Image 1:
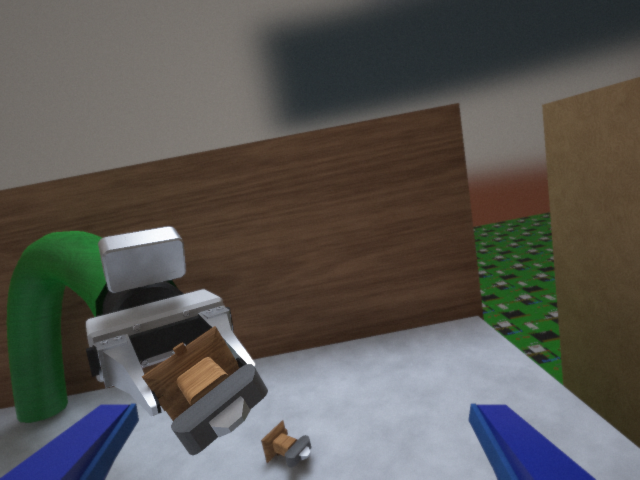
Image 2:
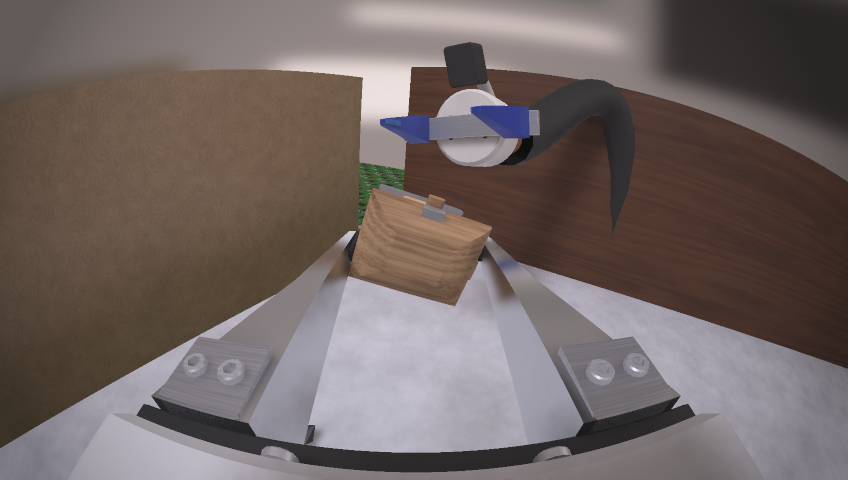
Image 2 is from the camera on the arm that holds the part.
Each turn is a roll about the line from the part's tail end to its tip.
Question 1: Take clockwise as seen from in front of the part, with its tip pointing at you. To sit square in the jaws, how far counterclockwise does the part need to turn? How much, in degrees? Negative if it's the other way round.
-19
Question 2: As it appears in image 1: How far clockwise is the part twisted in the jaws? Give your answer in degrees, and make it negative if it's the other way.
-19
